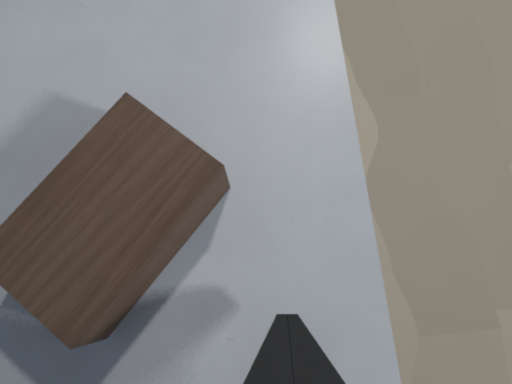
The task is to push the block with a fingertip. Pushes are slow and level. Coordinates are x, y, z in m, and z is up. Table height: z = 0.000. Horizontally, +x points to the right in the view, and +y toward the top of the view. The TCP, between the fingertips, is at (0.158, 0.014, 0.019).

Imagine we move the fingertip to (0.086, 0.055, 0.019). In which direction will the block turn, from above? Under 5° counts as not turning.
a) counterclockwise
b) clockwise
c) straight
c

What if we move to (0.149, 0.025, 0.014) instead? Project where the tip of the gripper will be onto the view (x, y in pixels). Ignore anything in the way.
(263, 291)

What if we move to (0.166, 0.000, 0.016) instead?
(308, 358)

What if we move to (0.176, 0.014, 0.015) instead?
(331, 318)
